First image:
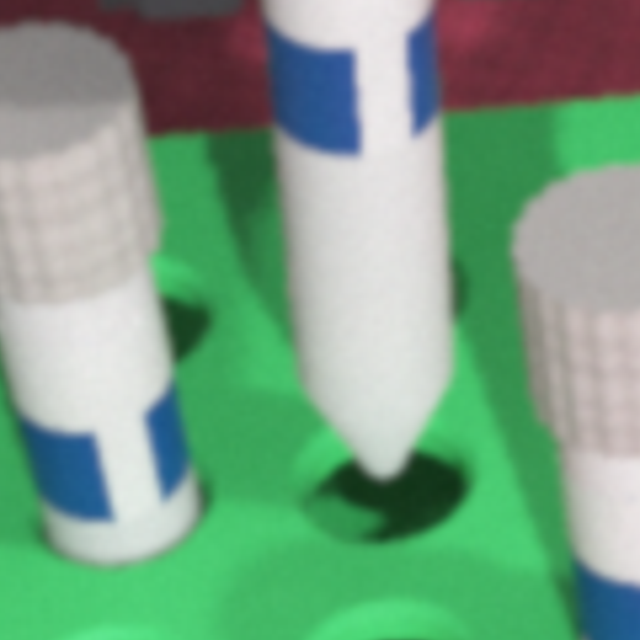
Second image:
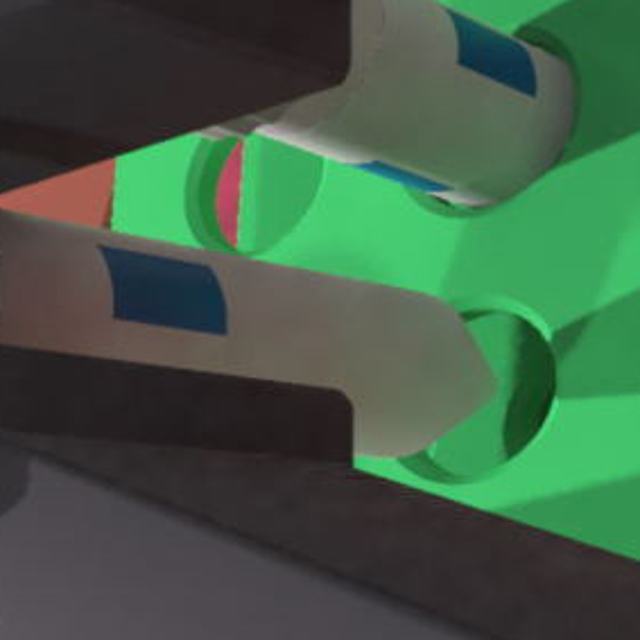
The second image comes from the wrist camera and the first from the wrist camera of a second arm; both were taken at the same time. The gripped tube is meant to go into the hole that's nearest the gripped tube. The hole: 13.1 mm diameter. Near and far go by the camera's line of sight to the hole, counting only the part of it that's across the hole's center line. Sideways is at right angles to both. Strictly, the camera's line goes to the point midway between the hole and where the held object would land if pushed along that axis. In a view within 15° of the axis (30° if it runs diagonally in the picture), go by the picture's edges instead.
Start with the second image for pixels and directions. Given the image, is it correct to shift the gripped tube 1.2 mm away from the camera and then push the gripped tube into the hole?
No. Tilt the gripped tube's back end 3° up in the image, pivoting on its tip. Then make that move, and guide it straight in.
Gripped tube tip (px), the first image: [382, 462]
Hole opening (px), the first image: [384, 475]
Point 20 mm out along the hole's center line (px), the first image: [354, 294]
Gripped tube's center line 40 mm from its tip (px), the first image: [354, 80]
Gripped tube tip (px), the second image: [478, 387]
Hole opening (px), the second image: [464, 389]
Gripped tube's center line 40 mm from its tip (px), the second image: [125, 335]
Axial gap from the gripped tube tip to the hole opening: 0.2 mm
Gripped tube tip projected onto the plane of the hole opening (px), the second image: [480, 387]
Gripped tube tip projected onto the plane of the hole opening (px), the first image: [383, 464]
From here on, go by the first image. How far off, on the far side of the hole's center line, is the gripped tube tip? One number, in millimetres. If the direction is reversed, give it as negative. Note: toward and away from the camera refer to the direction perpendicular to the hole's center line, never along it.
1.2
